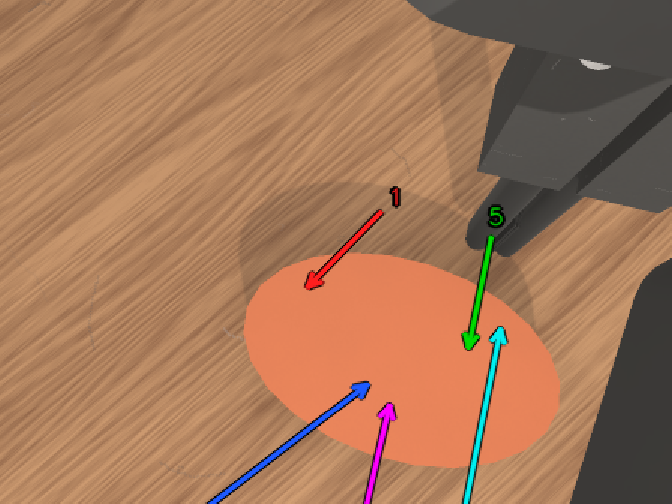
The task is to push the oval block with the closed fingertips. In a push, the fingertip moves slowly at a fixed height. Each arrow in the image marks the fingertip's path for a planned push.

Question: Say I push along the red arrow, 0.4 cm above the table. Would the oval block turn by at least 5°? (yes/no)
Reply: yes
